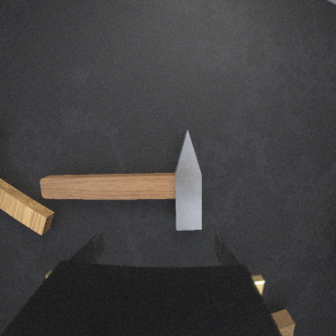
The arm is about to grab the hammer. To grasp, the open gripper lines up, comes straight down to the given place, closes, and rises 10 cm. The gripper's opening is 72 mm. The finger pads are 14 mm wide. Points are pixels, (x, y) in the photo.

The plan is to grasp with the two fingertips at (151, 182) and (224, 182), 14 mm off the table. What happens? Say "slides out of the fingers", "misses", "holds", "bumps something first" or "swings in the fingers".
bumps something first
